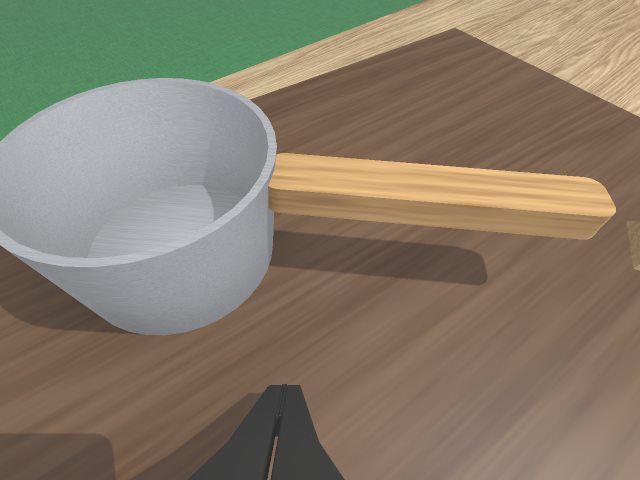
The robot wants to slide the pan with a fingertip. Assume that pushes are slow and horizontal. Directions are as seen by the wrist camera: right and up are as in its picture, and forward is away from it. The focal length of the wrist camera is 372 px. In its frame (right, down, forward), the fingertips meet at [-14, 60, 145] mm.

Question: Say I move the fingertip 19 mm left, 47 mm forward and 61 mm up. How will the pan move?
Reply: It slides, and turns counterclockwise by about 20° (seen from above).

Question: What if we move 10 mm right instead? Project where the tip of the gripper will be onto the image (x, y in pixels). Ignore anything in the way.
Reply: [311, 392]

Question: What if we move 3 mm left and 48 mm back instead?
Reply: [255, 467]
